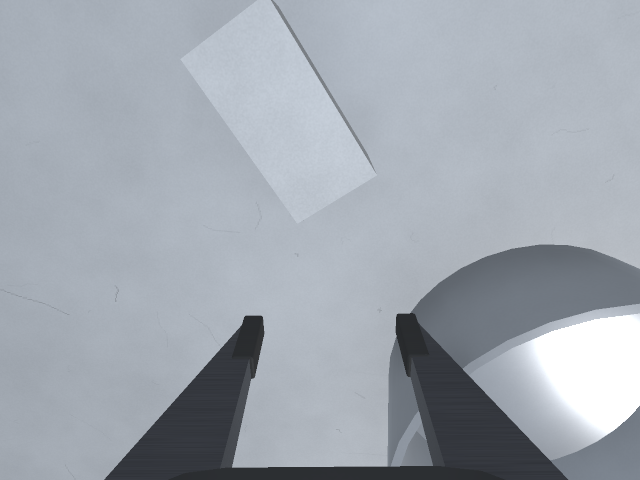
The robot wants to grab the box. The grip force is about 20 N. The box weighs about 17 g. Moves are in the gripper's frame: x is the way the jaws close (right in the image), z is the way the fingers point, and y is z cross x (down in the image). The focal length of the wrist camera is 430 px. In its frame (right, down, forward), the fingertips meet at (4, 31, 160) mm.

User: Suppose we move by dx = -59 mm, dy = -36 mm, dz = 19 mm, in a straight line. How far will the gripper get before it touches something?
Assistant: All the way

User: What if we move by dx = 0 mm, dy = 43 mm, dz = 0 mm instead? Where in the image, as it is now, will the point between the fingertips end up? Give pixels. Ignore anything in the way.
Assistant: (331, 411)

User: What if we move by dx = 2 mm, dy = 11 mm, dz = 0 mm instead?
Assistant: (336, 348)

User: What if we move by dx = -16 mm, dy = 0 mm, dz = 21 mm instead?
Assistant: (291, 295)

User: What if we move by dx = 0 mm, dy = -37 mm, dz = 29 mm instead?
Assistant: (327, 203)
